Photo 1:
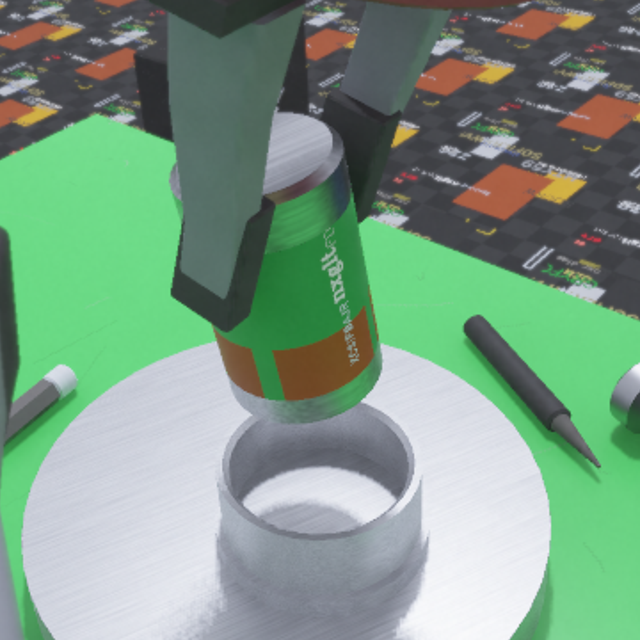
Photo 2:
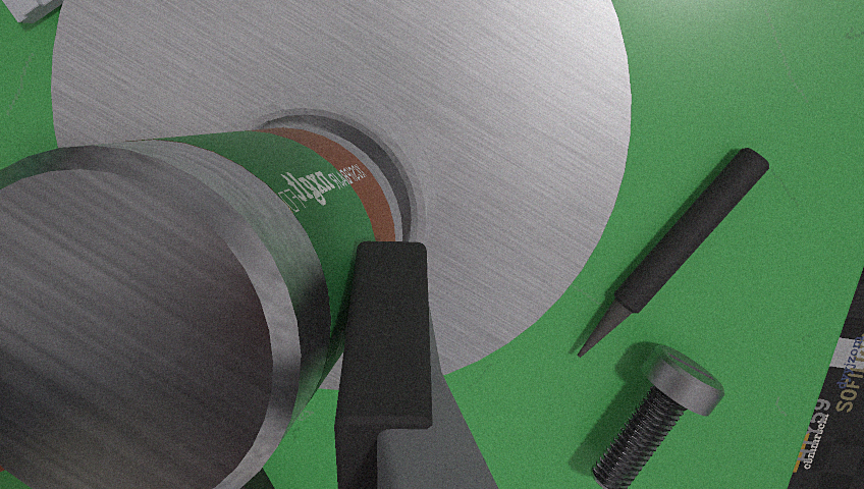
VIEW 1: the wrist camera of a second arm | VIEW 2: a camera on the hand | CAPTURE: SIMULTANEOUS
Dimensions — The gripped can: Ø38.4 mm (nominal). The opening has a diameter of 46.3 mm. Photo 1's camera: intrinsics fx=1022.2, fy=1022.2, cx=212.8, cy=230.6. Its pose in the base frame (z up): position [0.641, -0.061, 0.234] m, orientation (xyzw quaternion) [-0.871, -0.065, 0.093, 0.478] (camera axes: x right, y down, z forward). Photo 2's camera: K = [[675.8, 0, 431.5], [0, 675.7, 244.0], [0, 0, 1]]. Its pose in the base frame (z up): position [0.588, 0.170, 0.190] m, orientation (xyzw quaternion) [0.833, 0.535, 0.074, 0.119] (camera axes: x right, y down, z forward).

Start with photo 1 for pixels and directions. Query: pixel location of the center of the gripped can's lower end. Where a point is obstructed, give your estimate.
(306, 373)
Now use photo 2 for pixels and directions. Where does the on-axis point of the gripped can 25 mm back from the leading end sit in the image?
(254, 258)
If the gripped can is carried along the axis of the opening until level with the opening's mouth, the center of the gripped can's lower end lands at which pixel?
(323, 201)
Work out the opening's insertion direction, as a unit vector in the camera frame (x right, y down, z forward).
[0.00, -0.28, 0.96]
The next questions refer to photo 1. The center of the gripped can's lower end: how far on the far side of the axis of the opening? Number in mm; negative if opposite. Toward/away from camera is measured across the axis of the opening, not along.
5
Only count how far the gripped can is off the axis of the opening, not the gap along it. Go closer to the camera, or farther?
Closer.
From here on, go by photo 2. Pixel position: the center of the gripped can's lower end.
(303, 229)
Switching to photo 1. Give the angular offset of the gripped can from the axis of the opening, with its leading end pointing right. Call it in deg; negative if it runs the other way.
7
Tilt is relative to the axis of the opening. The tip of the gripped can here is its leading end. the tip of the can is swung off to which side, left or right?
right
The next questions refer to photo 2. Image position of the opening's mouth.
(307, 219)
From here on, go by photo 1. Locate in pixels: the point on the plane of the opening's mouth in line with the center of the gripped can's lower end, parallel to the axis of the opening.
(311, 444)
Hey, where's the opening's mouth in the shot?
(317, 459)
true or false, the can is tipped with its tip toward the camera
false
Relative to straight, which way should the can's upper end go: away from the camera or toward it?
Its upper end should go away from the camera.
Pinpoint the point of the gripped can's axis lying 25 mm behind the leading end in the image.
(288, 296)
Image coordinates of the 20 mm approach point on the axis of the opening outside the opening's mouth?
(313, 400)
